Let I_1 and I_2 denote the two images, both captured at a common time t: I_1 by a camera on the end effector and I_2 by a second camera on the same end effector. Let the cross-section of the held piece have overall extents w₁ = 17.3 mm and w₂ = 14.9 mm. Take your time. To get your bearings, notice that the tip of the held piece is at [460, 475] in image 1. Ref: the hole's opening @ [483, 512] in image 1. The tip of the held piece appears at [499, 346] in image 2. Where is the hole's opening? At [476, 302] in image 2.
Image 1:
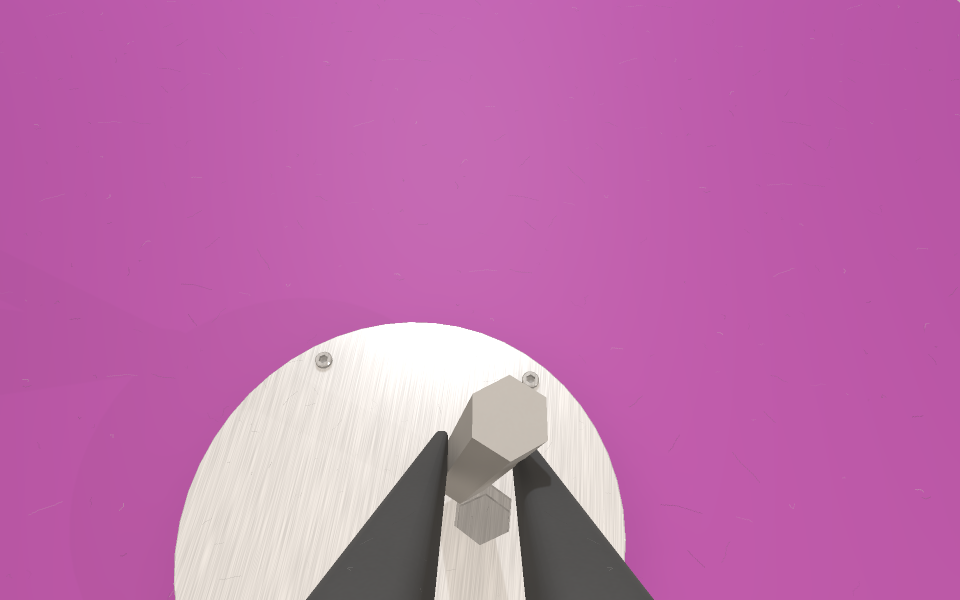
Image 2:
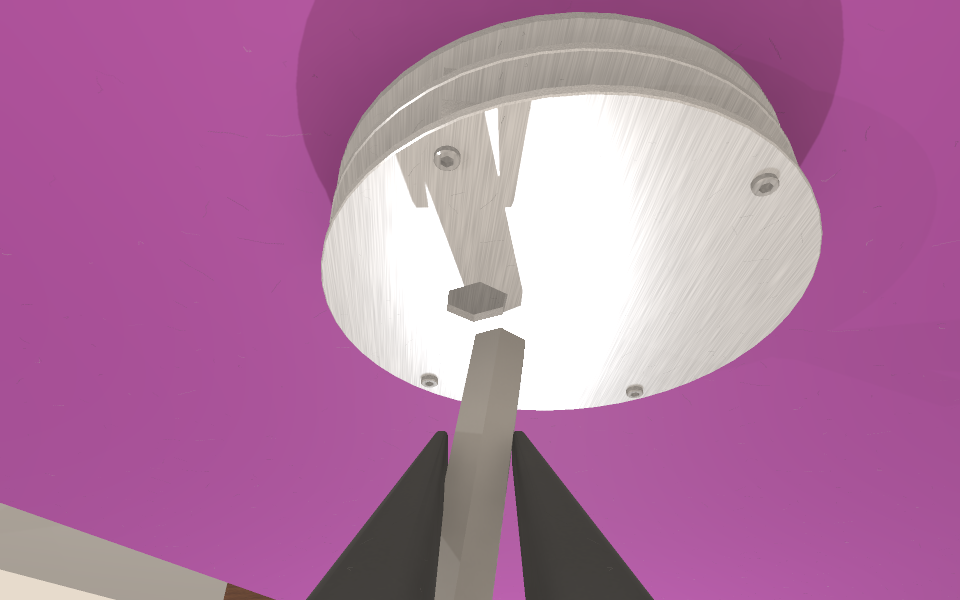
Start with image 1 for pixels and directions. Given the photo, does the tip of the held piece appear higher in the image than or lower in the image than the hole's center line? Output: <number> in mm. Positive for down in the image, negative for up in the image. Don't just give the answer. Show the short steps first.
Leading end at [460, 475], hole at [483, 512]
Gap along the axis ≈ 9.6 mm
Pushed straight in, it lands at [461, 483]
Its miss has a component of 28.8 px up in the image
Scale that way ≈ 3.16 px/mm
Offset = 28.8 / 3.16 = 9.1 mm
=> -9.1

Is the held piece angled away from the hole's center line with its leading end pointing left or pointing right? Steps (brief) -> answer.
Leading end at [460, 475]
50 mm back along its center line: [486, 445]
If it were straight, that would be at [455, 418]
The difference has a component of 31.2 px right
At about 4.14 px/mm, that's 31.2 / 4.14 = 7.5 mm
Its tail end leans asin(7.5 / 50) = 9° that way, so its leading end points left
=> Left

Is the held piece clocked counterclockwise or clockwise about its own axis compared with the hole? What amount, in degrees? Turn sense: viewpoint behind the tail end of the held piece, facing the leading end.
6° counterclockwise

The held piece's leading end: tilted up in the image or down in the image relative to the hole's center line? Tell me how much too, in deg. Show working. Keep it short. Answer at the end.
Leading end at [460, 475]
50 mm back along its center line: [486, 445]
If it were straight, that would be at [455, 418]
The difference has a component of 25.3 px down in the image
At about 4.0 px/mm, that's 25.3 / 4.0 = 6.3 mm
Its tail end leans asin(6.3 / 50) = 7° that way, so its leading end points up in the image
=> 7° up
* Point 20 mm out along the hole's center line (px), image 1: [483, 496]
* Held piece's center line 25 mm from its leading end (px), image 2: [488, 415]
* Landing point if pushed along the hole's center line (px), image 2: [499, 320]

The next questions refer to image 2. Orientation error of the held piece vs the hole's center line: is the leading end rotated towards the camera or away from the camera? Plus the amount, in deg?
7° away

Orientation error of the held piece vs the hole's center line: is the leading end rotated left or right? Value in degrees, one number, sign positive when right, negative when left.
9
